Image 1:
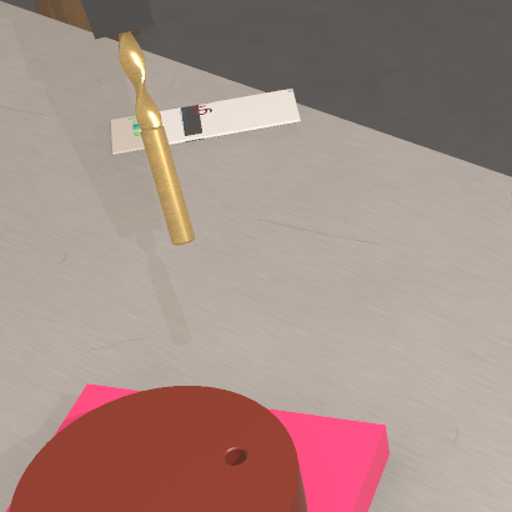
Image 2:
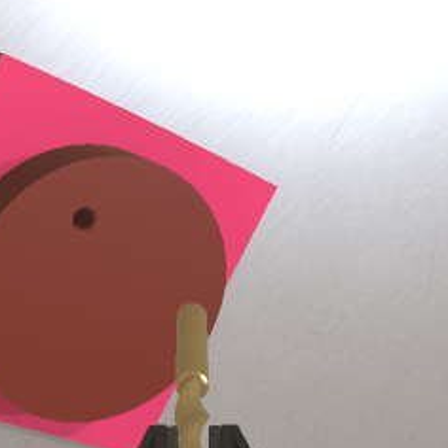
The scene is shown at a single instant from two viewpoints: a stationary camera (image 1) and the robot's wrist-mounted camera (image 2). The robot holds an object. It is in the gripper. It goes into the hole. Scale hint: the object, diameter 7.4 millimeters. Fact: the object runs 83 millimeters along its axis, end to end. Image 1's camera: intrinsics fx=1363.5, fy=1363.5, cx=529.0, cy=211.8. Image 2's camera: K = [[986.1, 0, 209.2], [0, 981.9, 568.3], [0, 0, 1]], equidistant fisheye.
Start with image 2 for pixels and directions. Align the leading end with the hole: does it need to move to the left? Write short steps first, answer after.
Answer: Leading end at x=191, y=314, hole at x=84, y=219
Gap along the axis ≈ 91.1 mm
Pushed straight in, it lands at x=59, y=223
Its miss has a component of 25.0 px to the left
Scale that way ≈ 2.88 px/mm
Offset = 25.0 / 2.88 = 8.7 mm
=> no
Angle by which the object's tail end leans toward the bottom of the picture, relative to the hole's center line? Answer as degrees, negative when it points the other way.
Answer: 2
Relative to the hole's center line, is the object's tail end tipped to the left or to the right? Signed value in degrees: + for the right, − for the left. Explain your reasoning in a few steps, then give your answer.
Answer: Leading end at x=191, y=314
50 mm back along its center line: x=192, y=417
If it were straight, that would be at x=303, y=395
The difference has a component of 99.4 px to the left
At about 4.22 px/mm, that's 99.4 / 4.22 = 23.6 mm
Its tail end leans asin(23.6 / 50) = 28° that way, so its leading end points to the right
=> -28
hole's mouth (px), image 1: x=235, y=456
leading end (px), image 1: x=184, y=242
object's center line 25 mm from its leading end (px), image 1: x=162, y=166
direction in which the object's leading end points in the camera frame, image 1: [0.22, 0.95, 0.21]
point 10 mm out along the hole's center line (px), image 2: x=96, y=227
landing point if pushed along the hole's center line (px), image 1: x=232, y=438
